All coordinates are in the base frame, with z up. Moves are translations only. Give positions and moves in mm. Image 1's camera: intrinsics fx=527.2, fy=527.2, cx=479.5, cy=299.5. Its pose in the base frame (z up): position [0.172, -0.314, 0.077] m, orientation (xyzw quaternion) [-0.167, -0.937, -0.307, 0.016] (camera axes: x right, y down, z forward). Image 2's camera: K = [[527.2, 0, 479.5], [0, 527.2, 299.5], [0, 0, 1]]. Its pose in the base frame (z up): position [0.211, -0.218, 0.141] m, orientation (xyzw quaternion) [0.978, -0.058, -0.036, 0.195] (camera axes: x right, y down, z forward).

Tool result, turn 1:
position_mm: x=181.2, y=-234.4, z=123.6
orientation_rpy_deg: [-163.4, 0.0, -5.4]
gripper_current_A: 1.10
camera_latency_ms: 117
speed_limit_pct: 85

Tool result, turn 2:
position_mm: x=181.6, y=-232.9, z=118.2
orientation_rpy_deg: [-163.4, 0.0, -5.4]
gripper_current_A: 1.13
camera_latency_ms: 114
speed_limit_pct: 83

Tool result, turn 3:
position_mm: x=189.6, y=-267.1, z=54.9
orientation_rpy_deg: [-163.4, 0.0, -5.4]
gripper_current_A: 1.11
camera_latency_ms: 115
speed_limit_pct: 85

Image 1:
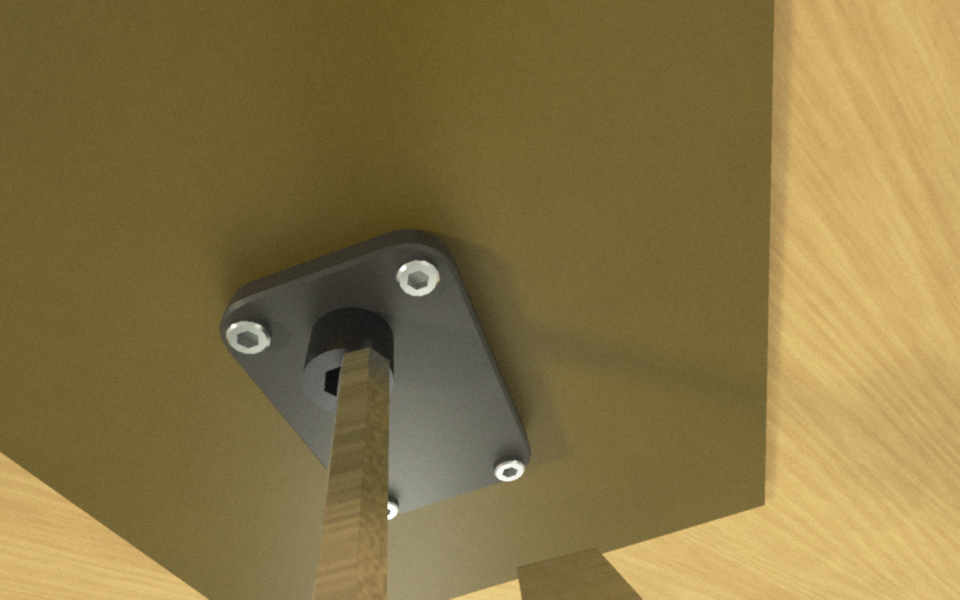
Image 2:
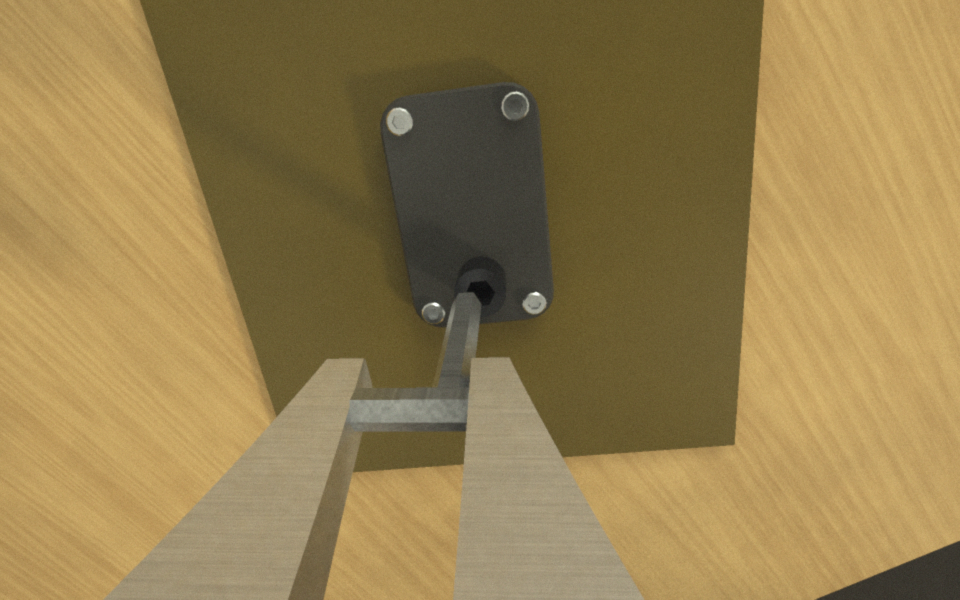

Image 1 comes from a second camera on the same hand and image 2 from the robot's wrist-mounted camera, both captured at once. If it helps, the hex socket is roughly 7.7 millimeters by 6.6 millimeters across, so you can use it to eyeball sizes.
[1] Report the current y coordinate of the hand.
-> -267.1 mm

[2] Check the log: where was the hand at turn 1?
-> x=181.2, y=-234.4, z=123.6

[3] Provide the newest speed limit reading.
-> 85%
